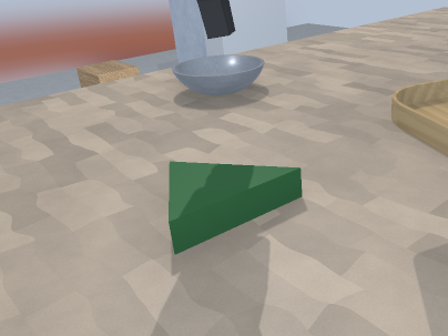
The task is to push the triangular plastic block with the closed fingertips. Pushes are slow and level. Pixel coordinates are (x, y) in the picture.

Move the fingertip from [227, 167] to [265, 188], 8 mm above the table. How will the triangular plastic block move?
It slides, and turns clockwise by about 25° (seen from above).

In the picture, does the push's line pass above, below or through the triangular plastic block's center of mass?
Above it

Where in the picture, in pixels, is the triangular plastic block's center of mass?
[216, 195]

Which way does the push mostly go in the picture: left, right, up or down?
right
